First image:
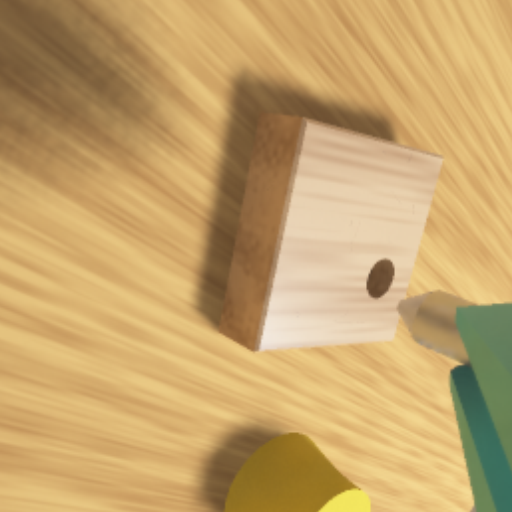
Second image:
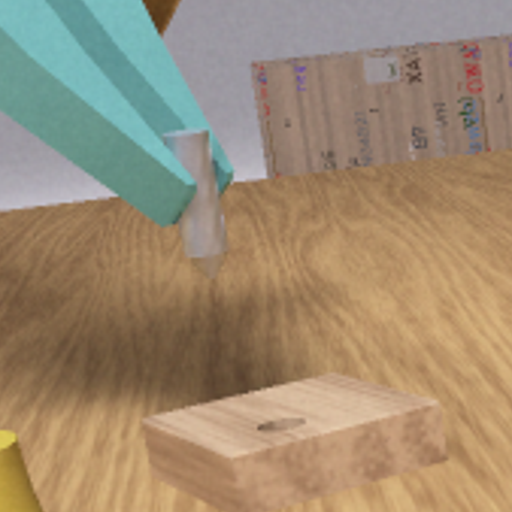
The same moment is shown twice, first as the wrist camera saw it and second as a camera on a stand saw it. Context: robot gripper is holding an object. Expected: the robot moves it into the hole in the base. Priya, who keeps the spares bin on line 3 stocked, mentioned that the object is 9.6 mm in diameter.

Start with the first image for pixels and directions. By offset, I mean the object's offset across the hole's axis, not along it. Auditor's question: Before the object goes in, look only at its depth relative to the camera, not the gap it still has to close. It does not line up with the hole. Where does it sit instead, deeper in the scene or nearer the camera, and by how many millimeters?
Nearer the camera, 30.5 mm
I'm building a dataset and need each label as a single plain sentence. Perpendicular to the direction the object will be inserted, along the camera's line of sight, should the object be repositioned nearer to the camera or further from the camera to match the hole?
It should be repositioned further from the camera.
